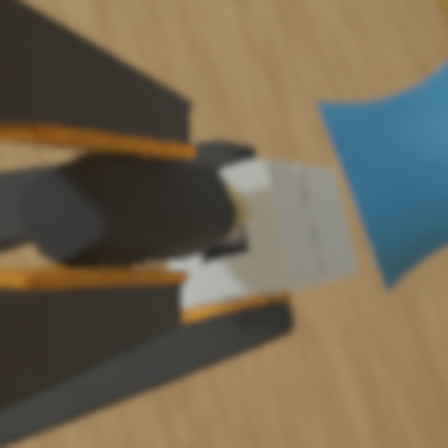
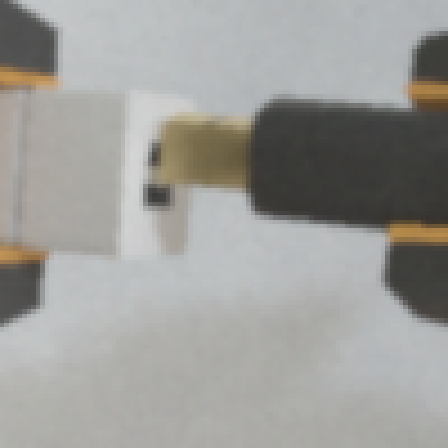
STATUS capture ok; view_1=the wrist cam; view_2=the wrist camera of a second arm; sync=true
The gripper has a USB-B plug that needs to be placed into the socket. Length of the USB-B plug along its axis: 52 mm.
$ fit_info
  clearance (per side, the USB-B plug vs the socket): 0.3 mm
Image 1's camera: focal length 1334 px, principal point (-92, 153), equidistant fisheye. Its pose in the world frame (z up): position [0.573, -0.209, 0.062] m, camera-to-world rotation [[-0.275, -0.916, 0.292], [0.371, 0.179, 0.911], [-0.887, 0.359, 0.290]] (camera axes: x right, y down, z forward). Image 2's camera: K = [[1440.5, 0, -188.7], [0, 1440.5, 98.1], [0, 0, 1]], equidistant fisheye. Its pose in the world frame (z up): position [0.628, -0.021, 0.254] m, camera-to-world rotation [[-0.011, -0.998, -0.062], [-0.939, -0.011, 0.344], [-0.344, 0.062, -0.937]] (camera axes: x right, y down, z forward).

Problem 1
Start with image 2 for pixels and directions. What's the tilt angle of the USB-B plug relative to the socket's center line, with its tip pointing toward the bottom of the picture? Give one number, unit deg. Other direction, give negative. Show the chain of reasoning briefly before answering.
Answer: Tip at (170, 145)
30 mm back along its center line: (413, 170)
If it were straight, that would be at (411, 157)
The difference has a component of 13.1 px toward the bottom of the picture
At about 8.94 px/mm, that's 13.1 / 8.94 = 1.5 mm
Its back end leans asin(1.5 / 30) = 3° that way, so its tip points toward the top of the picture
Final answer: -3
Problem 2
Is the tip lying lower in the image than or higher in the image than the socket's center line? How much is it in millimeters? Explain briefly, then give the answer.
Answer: Tip at (170, 145), socket at (159, 175)
Gap along the axis ≈ 0.7 mm
Pushed straight in, it lands at (165, 145)
Its miss has a component of 31.0 px toward the top of the picture
Scale that way ≈ 8.34 px/mm
Offset = 31.0 / 8.34 = 3.7 mm
Final answer: 3.7 mm higher
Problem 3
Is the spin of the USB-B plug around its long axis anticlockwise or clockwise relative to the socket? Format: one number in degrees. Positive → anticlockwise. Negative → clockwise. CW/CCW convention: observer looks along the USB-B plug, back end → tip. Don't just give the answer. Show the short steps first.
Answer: Across its tip, its midline runs from (170, 175) to (171, 115)
Matched to the socket, that would run from (167, 175) to (174, 115)
So it's rolled about 13° anticlockwise
Final answer: 13
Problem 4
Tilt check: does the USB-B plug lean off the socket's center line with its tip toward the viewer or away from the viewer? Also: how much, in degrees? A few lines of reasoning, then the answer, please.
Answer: If it were straight, the USB-B plug would be seen about 66° from end-on
It's seen about 69° from end-on
Its back end leans 69 - 66 = 3° away from the viewer, so its tip points toward the viewer
Final answer: 3 degrees toward
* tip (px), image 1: (221, 208)
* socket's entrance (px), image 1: (220, 233)
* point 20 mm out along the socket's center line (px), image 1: (161, 232)
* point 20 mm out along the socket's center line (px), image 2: (317, 185)
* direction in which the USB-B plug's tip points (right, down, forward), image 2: [-0.82, -0.08, 0.57]
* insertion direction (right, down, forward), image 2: [-0.79, -0.03, 0.62]
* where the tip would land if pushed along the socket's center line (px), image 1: (222, 208)
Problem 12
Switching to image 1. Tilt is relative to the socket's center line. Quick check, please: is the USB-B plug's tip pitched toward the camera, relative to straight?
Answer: No
